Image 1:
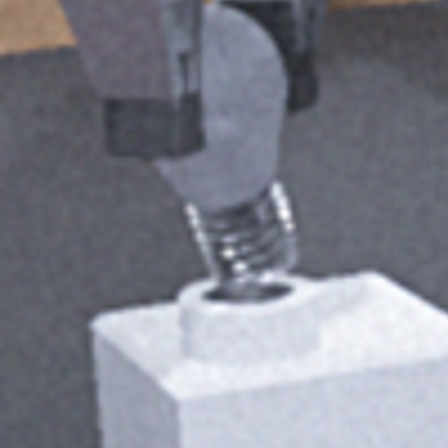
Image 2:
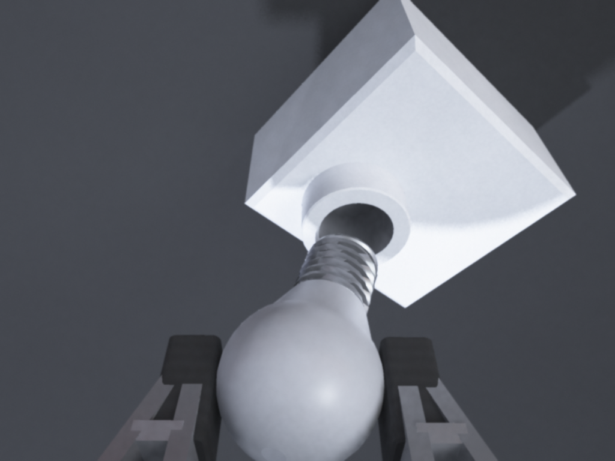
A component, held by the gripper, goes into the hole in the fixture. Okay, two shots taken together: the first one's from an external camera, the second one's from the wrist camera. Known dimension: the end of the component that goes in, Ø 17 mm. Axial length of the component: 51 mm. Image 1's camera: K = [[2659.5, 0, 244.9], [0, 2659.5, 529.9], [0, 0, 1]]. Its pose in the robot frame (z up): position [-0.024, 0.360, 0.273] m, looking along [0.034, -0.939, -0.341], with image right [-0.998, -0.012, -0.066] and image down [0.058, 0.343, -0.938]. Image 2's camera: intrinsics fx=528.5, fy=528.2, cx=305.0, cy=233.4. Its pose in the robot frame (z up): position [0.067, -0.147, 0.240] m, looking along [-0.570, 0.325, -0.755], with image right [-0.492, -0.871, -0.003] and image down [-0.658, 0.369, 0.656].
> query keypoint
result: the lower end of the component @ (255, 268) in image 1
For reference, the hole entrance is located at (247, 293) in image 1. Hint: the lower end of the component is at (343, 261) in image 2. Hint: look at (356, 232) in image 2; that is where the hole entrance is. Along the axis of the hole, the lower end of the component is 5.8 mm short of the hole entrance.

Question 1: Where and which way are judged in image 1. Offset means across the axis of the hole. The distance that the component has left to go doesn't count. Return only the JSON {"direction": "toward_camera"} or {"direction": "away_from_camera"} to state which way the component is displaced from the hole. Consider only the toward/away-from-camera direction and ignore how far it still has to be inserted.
{"direction": "toward_camera"}
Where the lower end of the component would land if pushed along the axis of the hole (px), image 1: (257, 298)
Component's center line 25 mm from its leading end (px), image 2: (315, 339)
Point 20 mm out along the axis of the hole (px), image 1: (240, 186)
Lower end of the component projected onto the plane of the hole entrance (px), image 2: (342, 244)
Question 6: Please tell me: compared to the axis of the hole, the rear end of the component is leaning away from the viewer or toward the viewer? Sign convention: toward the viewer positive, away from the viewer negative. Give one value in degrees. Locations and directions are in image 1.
11
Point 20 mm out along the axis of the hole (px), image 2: (362, 295)
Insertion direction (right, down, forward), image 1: [0.07, 0.94, 0.34]
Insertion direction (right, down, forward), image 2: [0.00, -0.66, 0.75]
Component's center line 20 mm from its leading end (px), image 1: (225, 170)
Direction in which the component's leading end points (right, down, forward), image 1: [0.27, 0.82, 0.51]
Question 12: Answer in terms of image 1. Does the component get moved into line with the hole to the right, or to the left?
left
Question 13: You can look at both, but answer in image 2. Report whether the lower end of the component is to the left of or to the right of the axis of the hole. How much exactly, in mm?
3.5 mm left
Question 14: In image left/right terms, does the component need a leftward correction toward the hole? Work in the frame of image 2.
No
